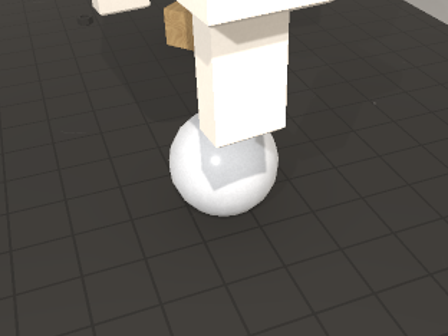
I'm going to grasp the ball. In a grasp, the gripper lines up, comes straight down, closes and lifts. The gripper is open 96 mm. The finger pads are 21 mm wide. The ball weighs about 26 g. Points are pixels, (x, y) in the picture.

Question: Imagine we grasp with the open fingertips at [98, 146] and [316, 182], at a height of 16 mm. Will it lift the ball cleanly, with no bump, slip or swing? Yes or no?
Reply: Yes
